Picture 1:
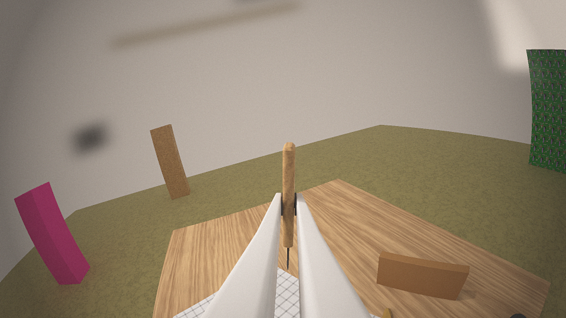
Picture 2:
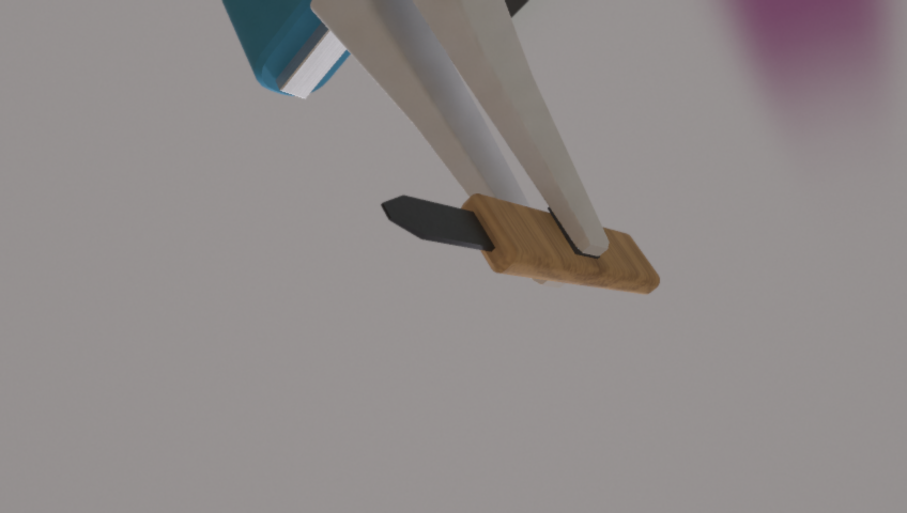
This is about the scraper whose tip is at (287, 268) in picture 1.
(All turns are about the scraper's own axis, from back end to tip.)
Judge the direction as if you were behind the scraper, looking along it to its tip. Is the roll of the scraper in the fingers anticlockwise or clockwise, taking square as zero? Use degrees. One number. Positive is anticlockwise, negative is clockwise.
-2

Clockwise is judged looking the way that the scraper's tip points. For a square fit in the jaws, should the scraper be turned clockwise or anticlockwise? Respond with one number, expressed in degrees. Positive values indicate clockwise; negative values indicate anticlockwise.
-2

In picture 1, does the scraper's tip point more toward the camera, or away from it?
away
